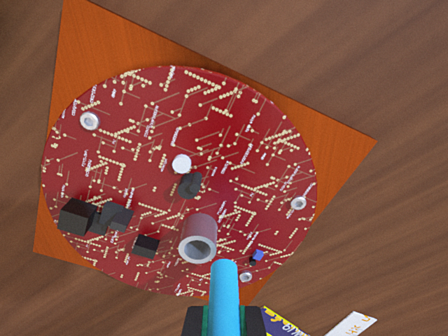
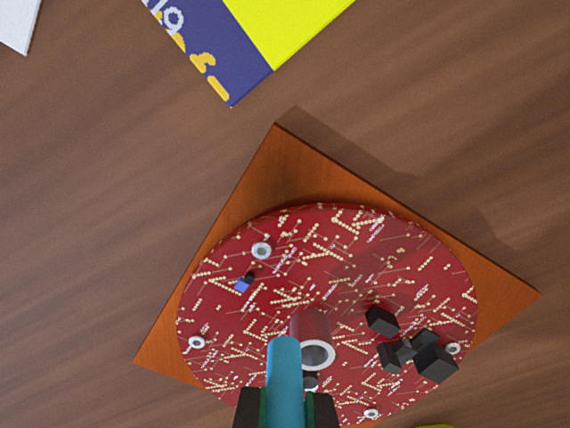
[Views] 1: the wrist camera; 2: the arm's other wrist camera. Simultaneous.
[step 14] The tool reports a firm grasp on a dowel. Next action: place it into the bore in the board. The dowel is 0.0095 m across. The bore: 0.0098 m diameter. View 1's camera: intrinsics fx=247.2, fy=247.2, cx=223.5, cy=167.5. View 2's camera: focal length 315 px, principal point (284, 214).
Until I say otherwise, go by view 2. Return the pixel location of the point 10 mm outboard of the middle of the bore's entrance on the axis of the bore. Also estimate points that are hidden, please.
(315, 386)

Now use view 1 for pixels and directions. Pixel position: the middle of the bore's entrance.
(197, 250)

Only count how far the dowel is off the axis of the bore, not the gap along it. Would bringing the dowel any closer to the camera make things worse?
No

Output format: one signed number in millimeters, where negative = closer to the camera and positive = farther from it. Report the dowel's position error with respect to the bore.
5.3

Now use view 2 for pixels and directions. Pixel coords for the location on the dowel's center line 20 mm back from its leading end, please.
(284, 415)

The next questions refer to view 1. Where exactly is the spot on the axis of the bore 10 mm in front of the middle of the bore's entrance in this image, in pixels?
(194, 273)

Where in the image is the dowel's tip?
(223, 266)

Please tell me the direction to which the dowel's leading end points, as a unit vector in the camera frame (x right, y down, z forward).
[0.00, -0.47, 0.88]

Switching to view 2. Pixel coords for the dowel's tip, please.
(284, 344)

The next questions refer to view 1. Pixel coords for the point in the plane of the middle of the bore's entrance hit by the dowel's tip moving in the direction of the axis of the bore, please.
(223, 261)

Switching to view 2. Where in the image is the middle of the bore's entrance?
(312, 355)

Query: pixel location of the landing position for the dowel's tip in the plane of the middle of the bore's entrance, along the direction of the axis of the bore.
(284, 339)

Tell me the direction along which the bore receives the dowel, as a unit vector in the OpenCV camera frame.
[0.00, -0.46, 0.89]

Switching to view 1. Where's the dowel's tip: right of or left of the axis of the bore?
Right

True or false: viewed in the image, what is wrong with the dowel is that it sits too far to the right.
True
